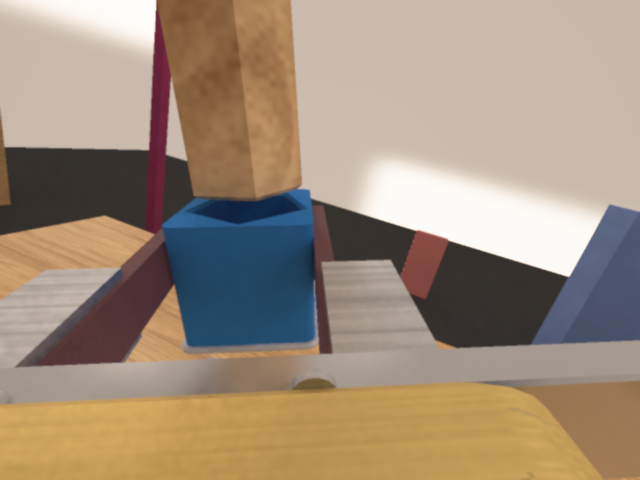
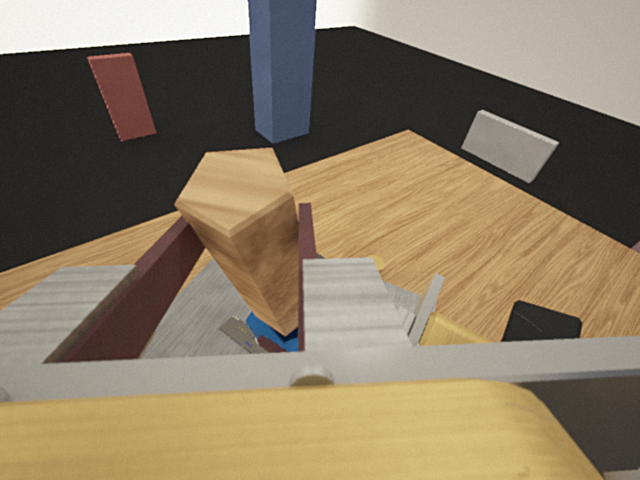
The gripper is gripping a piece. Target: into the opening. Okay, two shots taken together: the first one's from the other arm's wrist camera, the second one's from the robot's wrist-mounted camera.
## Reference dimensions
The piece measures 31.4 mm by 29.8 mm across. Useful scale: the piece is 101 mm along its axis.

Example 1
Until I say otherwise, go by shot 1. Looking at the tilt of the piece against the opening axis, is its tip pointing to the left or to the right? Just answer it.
Right

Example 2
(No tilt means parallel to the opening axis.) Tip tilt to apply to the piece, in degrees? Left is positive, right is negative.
+2°

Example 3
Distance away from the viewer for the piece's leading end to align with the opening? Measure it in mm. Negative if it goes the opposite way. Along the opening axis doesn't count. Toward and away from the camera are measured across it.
-4.0

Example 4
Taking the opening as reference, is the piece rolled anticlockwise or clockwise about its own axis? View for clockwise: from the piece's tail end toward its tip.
Anticlockwise

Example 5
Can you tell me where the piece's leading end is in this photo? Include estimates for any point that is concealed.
(249, 190)

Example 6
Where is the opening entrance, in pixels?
(249, 204)

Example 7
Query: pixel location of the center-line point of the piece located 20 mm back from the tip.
(240, 121)

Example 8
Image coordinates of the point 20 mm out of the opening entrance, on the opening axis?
(242, 134)

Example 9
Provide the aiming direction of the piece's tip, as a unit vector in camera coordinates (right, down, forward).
[0.04, 0.93, 0.36]

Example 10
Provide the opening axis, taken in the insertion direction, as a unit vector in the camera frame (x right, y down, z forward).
[0.00, 0.93, 0.38]

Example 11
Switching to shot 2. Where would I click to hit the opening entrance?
(292, 311)

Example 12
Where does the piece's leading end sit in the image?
(285, 306)

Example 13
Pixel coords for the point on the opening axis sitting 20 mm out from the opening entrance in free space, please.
(289, 297)

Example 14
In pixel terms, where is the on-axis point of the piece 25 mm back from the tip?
(278, 289)

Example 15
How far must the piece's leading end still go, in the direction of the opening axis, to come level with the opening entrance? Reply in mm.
3.3 mm

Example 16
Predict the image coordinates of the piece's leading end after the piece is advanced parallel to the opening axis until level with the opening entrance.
(286, 308)

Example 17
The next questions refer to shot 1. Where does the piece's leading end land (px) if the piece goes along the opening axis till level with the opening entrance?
(250, 201)

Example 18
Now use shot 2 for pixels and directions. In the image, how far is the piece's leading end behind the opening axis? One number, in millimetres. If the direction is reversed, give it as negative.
+2.6

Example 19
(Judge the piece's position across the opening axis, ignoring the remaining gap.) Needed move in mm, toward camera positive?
2.6 mm

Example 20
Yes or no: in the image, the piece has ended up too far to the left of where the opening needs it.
Yes
